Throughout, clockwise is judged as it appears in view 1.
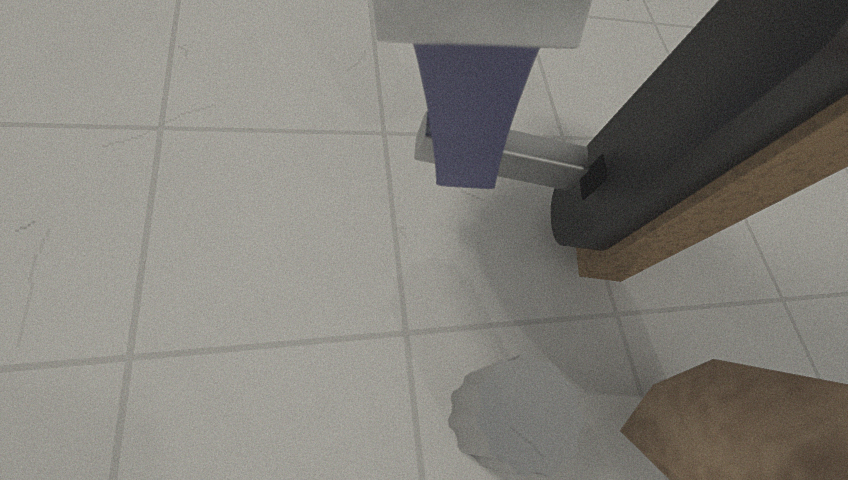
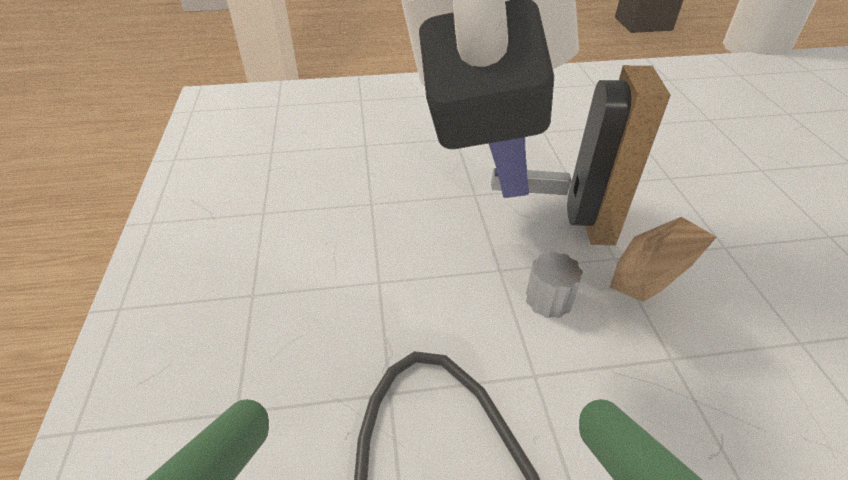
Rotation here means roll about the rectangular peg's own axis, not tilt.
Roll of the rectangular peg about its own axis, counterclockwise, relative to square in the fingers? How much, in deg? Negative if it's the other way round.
-11
